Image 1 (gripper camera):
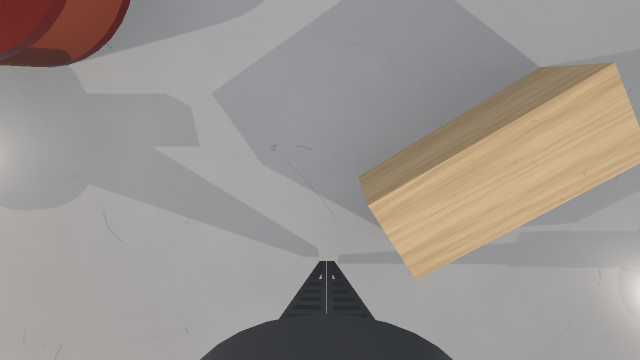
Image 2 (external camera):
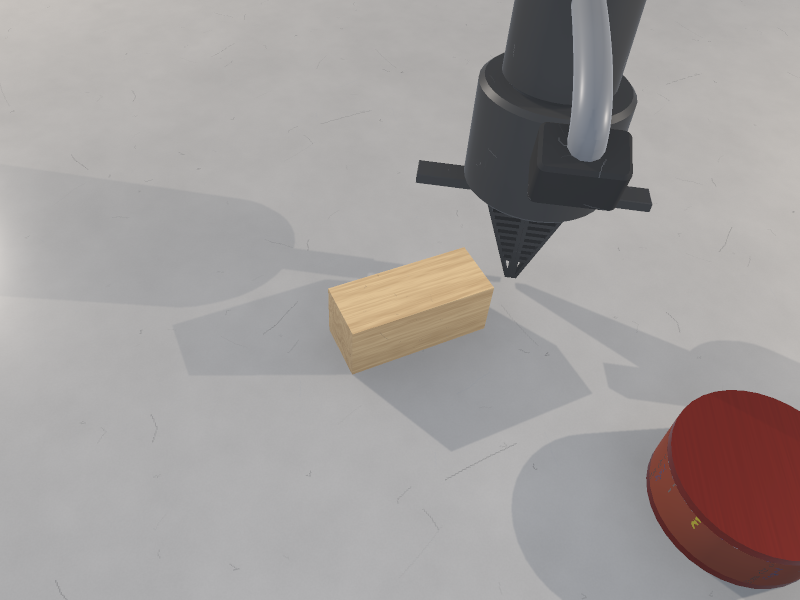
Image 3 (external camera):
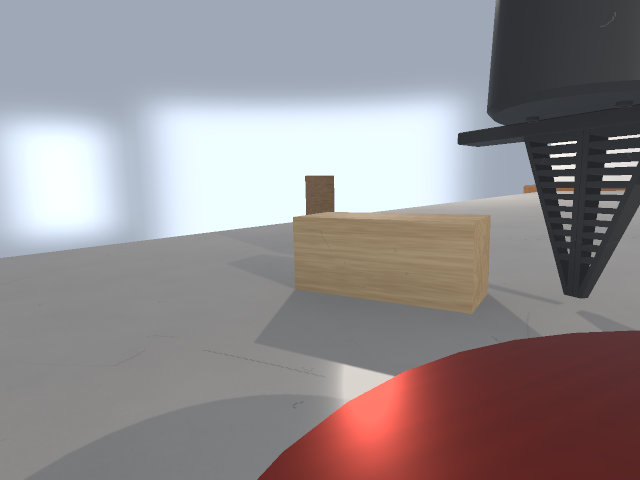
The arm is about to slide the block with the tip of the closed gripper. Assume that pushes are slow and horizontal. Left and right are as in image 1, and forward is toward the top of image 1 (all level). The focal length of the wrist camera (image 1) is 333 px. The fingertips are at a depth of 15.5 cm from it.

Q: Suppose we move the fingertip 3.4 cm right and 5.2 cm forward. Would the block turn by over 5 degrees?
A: Yes

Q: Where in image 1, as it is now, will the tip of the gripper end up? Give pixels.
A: (408, 155)

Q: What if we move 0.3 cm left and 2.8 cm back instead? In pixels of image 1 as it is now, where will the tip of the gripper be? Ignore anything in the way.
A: (320, 316)

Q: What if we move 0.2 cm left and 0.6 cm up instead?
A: (323, 272)

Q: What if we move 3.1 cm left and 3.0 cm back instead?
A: (263, 318)

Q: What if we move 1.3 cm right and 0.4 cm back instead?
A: (355, 273)
